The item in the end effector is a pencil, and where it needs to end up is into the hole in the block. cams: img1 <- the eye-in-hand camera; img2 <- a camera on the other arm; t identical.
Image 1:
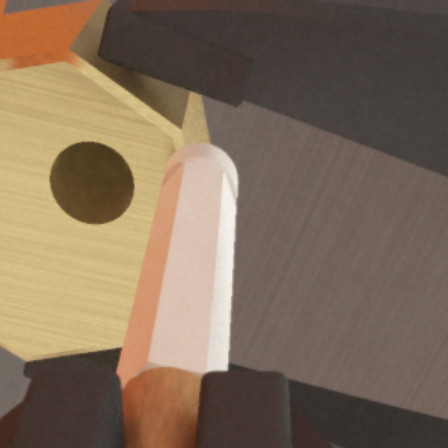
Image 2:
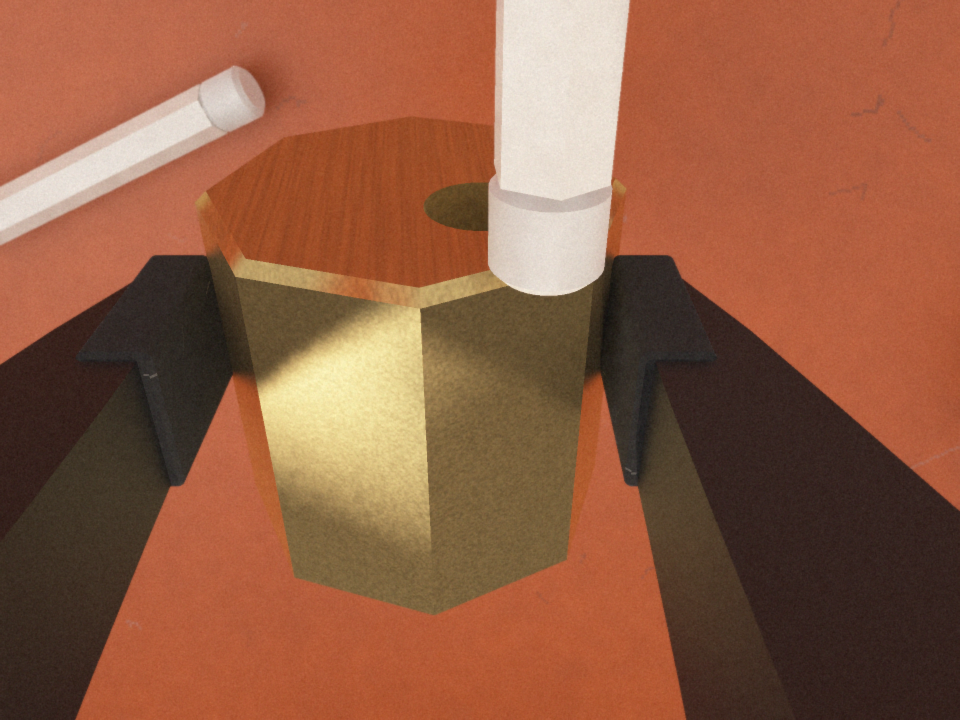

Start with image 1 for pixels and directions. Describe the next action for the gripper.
Move the pencil 14 mm left and 6 mm away from the camera. Then slide it straight in.

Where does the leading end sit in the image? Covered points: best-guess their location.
x=201, y=177

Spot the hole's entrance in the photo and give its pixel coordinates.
x=92, y=183

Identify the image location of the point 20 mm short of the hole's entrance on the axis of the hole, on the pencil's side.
x=72, y=232

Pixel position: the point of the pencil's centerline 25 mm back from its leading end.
x=192, y=239

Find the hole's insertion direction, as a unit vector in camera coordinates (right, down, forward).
[-0.04, -0.54, 0.84]

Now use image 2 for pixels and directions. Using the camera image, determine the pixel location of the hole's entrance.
x=480, y=205

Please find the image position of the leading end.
x=545, y=271

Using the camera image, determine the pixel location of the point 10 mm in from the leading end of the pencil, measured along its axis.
x=551, y=163

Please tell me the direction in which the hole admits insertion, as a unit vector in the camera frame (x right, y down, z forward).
[0.00, 0.82, 0.58]

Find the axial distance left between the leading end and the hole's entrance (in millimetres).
0

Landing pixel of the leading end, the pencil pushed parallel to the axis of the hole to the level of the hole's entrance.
x=545, y=273

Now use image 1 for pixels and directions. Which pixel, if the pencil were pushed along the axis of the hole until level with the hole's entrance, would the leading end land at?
x=201, y=177

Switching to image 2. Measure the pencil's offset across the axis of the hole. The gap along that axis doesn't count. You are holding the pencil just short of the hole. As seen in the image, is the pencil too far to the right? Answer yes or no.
Yes

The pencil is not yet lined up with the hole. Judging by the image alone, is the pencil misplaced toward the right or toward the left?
Toward the right
